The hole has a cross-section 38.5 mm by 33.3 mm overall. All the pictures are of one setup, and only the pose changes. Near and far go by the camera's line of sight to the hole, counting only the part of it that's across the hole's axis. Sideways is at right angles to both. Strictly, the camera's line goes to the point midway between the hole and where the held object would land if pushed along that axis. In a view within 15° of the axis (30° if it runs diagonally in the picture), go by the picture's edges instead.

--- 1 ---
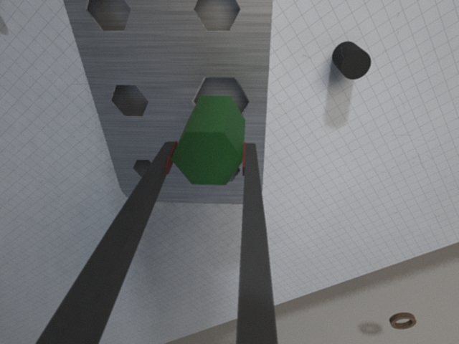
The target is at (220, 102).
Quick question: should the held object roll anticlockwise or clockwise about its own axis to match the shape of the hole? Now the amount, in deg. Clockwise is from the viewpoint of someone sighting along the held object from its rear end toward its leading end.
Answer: 0 degrees
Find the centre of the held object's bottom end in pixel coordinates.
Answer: (216, 119)

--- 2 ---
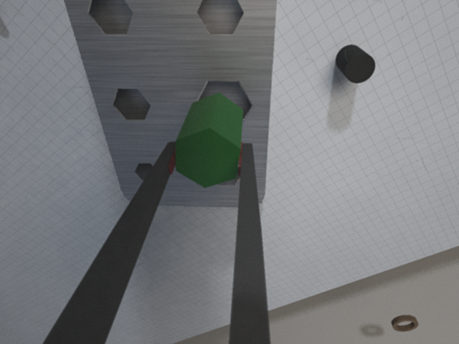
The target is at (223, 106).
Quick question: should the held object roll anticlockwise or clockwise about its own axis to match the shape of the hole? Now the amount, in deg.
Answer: Clockwise, 22 degrees
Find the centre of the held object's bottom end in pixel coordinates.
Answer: (216, 119)

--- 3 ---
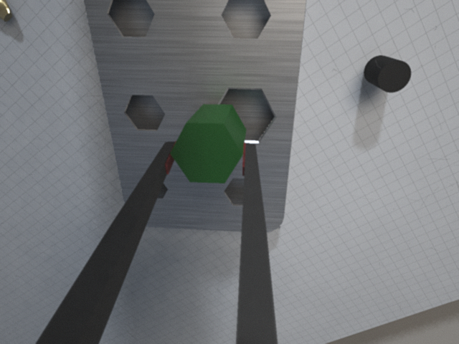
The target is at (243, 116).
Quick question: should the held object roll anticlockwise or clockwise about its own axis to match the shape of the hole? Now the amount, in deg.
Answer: Clockwise, 1 degree
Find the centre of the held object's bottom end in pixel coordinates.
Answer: (218, 128)

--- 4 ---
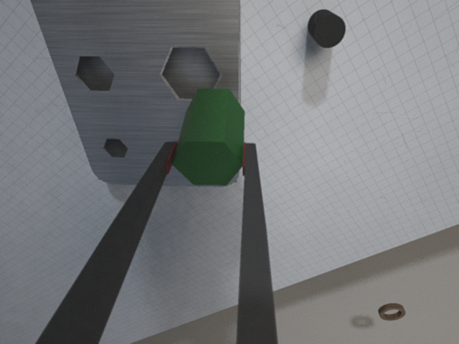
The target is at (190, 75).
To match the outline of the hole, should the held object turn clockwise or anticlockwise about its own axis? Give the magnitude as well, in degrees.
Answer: 0 degrees
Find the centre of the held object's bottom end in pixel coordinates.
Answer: (215, 111)

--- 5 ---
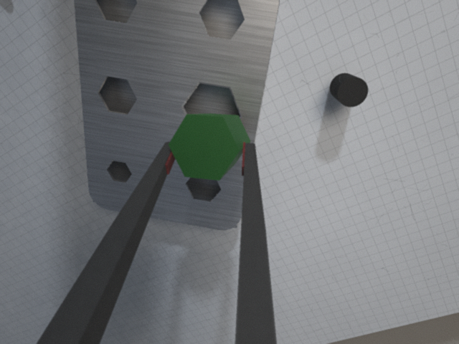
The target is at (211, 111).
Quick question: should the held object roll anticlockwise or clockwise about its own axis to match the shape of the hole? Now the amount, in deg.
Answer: Clockwise, 6 degrees
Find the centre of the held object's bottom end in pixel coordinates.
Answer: (223, 138)

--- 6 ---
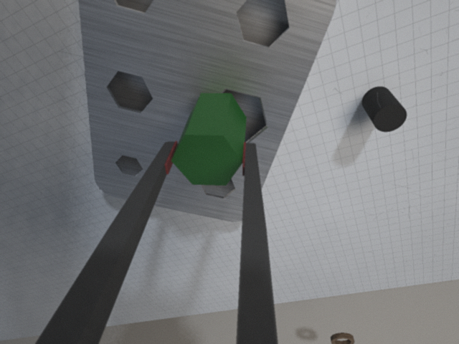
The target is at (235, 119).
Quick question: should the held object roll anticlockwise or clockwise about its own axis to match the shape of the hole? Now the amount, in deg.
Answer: Clockwise, 15 degrees
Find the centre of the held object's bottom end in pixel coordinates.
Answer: (217, 116)

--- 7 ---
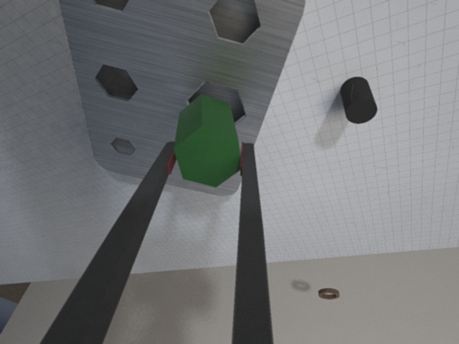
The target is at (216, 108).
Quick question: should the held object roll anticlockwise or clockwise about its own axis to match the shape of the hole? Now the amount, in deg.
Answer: Anticlockwise, 9 degrees
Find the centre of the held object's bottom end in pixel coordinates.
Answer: (207, 121)

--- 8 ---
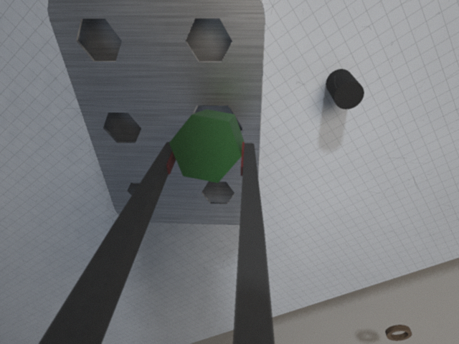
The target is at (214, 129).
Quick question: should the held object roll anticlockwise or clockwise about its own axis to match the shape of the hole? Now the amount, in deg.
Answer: Anticlockwise, 10 degrees
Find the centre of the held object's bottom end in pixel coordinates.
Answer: (216, 136)
